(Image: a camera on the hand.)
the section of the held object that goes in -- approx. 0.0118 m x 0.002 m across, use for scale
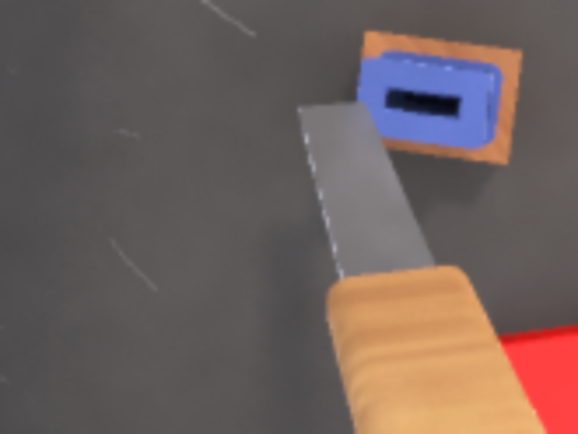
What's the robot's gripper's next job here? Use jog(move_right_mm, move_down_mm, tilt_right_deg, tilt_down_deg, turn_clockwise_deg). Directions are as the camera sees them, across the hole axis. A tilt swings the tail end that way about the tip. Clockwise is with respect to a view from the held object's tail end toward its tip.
jog(15.4, -0.5, -14, -17, 10)
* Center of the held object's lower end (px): x=331, y=107
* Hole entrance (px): x=421, y=103
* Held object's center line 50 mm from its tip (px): x=372, y=227
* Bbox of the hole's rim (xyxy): [384, 88, 460, 118]
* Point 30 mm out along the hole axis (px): x=408, y=108
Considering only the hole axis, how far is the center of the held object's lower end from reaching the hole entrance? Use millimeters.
Hard to tell when looking along the axis: about 4 to 26 mm. A look from the side would settle it.
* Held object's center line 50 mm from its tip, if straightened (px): x=276, y=118
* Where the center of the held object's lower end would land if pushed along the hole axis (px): x=338, y=105
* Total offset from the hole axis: 15.5 mm
